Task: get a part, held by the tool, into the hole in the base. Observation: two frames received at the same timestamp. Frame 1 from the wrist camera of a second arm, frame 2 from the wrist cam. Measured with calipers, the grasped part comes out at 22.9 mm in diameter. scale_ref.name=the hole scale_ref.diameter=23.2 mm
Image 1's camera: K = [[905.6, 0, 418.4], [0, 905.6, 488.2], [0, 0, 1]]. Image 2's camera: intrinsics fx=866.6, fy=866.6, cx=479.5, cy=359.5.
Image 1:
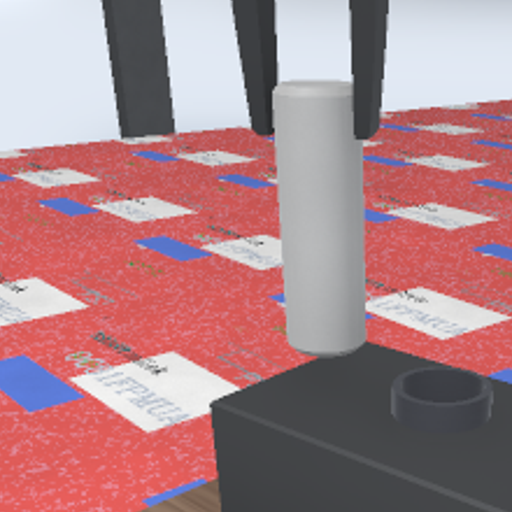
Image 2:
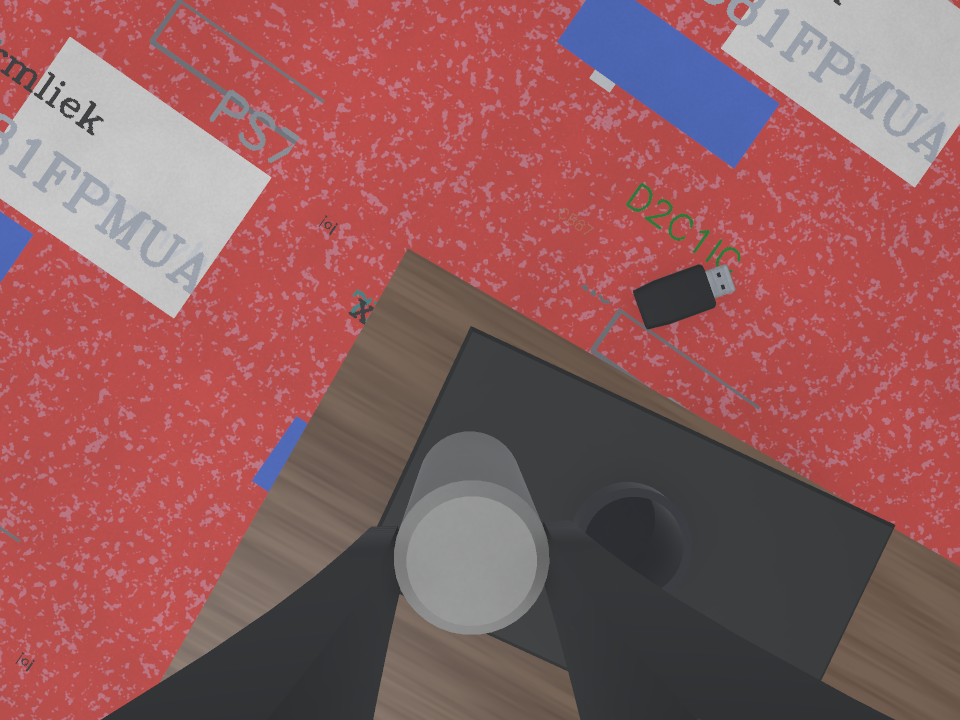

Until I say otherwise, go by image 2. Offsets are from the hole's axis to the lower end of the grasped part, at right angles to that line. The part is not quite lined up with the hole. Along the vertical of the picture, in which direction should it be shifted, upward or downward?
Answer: Downward
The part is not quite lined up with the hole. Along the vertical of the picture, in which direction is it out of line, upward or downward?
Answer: Upward
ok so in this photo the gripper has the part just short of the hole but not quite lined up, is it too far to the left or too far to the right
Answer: too far to the left
